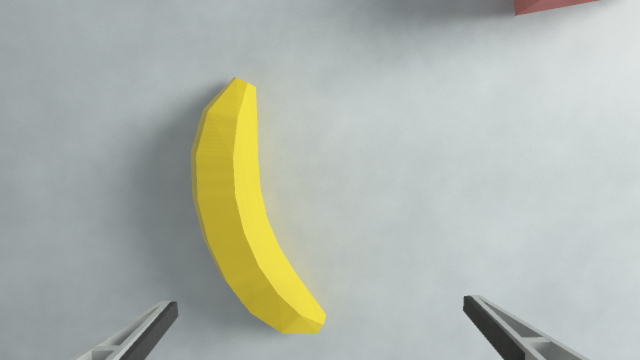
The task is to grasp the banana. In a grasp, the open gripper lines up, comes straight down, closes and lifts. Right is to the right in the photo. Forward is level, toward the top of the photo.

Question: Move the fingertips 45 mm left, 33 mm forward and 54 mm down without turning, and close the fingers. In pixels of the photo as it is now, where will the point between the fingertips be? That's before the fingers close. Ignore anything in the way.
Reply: [232, 186]

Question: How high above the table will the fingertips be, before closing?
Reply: 12 mm

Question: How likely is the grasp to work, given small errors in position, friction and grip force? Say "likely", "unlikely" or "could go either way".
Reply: likely

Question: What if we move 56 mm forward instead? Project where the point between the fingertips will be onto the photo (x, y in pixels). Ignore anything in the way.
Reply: [320, 144]

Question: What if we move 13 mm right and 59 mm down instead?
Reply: [344, 245]

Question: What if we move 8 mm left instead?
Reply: [297, 305]

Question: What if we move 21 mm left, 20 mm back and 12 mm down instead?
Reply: [268, 336]
